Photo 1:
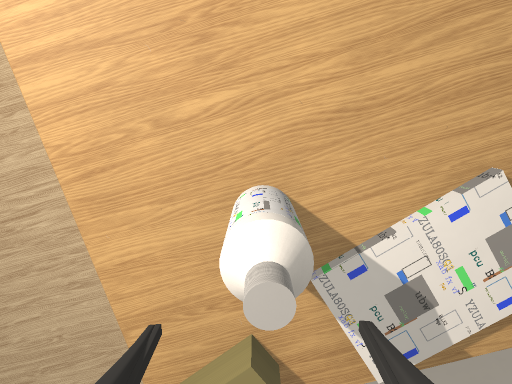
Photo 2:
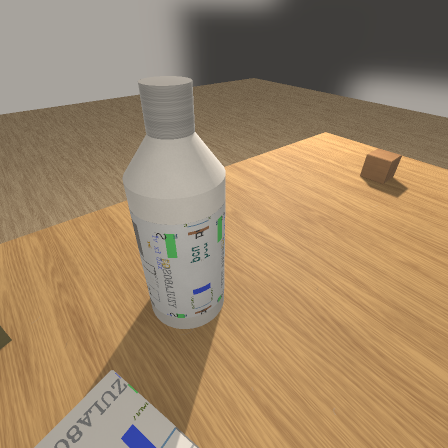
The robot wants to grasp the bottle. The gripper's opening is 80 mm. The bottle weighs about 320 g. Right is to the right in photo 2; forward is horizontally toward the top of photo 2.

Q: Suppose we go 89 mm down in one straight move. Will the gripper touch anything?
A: No
